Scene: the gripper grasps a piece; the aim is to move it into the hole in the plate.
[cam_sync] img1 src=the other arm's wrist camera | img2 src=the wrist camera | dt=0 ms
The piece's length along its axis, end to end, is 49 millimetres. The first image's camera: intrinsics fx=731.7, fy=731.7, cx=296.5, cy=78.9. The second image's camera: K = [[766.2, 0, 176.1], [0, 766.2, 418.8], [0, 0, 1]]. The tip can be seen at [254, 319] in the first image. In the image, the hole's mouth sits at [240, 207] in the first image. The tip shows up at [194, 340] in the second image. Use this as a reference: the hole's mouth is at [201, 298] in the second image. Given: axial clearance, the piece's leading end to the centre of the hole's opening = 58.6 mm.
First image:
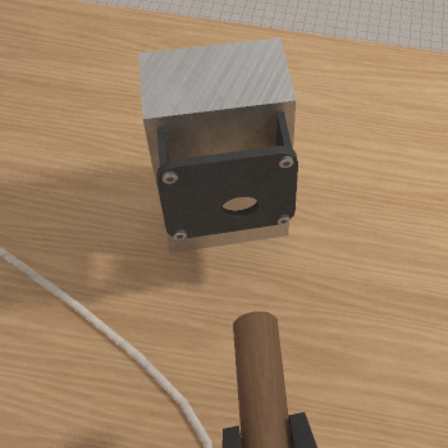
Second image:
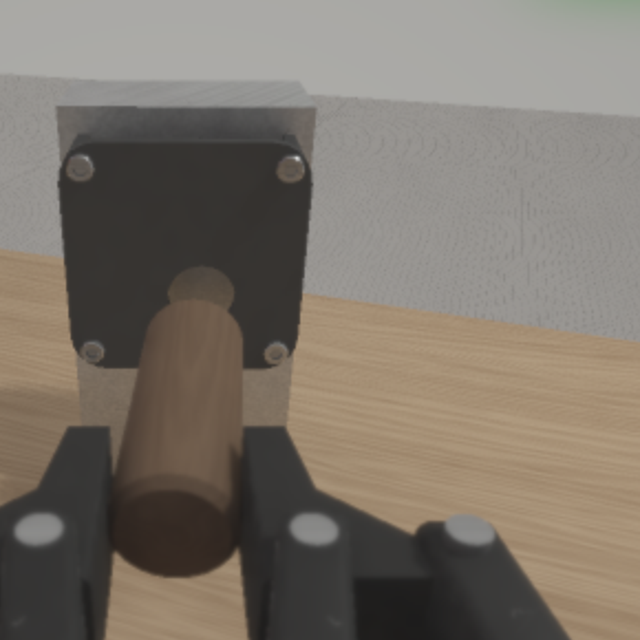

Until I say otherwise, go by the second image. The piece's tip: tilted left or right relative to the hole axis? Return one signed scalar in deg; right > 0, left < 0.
3

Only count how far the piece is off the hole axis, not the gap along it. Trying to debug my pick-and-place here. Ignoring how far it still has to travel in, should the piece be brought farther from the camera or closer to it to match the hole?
Farther

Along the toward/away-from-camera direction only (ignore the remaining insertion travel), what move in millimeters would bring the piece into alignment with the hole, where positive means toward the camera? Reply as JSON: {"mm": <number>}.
{"mm": -18}
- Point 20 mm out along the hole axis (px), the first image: [246, 248]
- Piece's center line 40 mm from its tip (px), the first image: [265, 435]
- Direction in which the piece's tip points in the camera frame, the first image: [-0.13, -0.76, 0.64]
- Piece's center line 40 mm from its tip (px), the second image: [177, 487]
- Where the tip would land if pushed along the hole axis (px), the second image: [193, 226]
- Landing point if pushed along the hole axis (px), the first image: [234, 185]

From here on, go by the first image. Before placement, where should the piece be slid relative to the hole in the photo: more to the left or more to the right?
It should be slid more to the right.

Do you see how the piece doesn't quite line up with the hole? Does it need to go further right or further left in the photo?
It needs to go further right.
